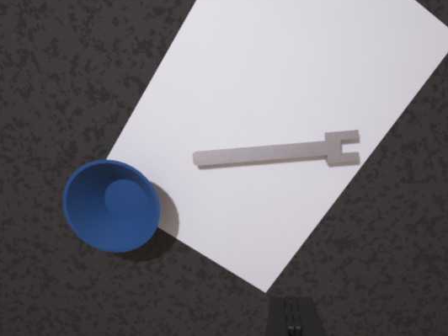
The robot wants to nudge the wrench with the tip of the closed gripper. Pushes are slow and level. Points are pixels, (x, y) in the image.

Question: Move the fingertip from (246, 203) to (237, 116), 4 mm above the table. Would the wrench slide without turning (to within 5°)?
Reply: No

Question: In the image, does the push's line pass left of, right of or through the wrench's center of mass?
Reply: Left of it

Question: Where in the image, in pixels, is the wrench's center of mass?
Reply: (282, 151)

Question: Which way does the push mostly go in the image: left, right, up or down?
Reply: up
